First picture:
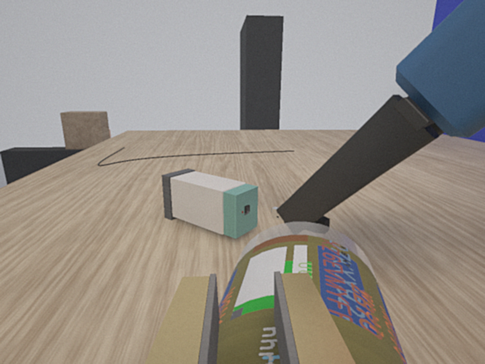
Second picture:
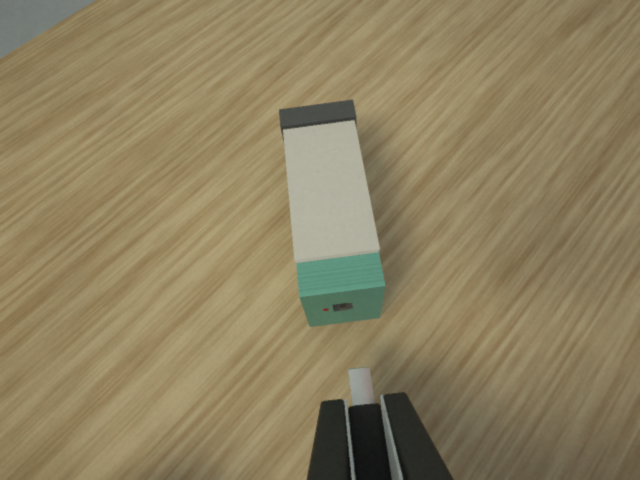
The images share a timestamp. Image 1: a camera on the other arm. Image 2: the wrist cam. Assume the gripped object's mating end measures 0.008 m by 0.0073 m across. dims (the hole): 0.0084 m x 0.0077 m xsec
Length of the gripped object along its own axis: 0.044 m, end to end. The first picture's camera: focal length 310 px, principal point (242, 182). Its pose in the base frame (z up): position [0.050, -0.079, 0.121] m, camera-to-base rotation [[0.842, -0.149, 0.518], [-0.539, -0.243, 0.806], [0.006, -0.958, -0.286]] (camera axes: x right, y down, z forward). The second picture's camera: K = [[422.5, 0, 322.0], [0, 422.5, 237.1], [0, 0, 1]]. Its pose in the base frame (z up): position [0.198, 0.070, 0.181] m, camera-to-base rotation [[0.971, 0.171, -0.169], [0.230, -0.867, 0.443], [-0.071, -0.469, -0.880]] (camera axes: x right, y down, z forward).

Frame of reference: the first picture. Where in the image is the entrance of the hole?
(247, 209)
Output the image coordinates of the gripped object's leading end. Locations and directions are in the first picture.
(274, 211)
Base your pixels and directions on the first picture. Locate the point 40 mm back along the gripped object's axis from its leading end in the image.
(321, 224)
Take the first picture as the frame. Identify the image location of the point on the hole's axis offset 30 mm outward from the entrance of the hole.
(278, 218)
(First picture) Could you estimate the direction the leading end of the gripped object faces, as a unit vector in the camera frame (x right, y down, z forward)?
[-0.78, -0.17, 0.60]
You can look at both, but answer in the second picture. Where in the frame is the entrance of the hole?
(343, 307)
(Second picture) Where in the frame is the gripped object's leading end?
(358, 369)
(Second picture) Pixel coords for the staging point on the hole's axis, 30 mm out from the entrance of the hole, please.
(354, 388)
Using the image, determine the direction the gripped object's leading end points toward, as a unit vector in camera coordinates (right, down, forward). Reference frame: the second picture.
[-0.09, -0.87, 0.48]
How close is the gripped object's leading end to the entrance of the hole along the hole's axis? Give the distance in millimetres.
24.6 mm
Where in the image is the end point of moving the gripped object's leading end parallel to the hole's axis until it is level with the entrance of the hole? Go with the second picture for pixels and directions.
(349, 303)
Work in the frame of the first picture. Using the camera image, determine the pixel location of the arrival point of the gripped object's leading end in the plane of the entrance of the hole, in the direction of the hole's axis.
(248, 204)
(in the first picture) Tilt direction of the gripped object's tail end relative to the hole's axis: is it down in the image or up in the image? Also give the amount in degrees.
0 degrees
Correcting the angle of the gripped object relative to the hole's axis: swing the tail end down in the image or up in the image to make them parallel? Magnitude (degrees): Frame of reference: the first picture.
0 degrees
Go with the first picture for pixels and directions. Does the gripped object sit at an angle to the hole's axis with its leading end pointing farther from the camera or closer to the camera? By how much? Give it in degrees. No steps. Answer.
Farther, 1 degree
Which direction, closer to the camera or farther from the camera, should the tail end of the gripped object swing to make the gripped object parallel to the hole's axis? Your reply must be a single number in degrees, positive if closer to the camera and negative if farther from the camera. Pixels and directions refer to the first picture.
-1
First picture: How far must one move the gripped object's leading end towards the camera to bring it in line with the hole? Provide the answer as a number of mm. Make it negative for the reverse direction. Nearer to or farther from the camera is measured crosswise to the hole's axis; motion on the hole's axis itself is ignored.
0.5
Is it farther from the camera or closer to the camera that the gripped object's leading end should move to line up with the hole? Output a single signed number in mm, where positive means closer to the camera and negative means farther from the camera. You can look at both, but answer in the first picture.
0.5
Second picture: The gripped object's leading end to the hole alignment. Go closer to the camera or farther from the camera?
Farther
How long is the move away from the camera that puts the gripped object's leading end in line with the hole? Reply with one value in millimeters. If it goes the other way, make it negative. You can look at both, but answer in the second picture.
3.6
